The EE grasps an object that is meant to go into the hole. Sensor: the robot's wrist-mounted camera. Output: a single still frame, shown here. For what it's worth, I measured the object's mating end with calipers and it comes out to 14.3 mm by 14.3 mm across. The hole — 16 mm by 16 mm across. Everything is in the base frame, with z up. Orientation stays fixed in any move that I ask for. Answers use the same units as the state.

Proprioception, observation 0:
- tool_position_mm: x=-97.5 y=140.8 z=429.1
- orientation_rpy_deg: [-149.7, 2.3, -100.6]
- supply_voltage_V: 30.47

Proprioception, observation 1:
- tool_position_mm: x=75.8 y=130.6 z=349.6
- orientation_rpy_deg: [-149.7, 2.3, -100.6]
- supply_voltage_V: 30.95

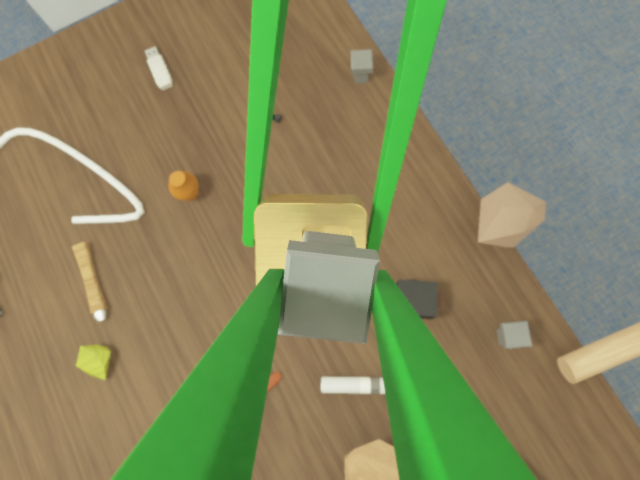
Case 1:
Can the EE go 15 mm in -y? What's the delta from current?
x=0.0 y=-15.0 z=0.0

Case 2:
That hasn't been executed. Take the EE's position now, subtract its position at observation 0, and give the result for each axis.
x=173.3 y=-10.2 z=-79.5
